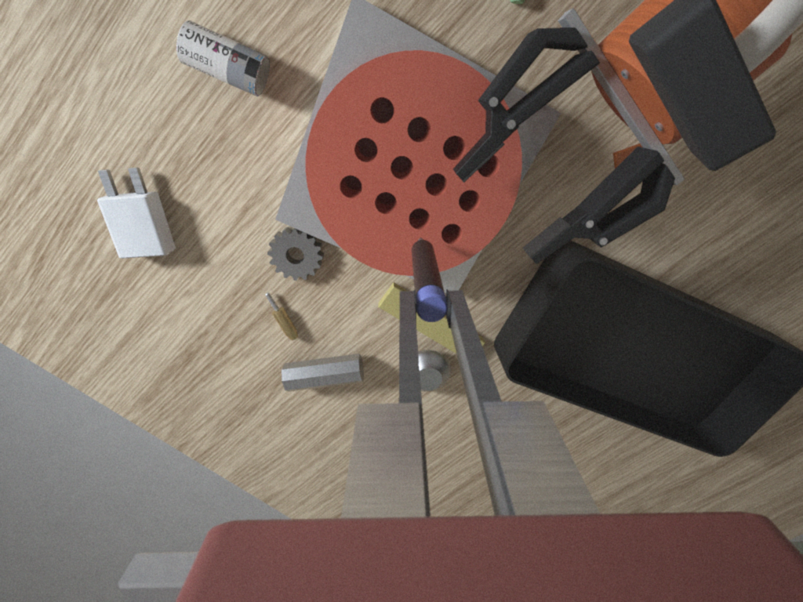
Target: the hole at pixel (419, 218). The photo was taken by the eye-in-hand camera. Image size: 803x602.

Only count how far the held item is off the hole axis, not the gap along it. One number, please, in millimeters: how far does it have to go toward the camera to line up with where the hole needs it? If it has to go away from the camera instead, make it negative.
+10.8 mm
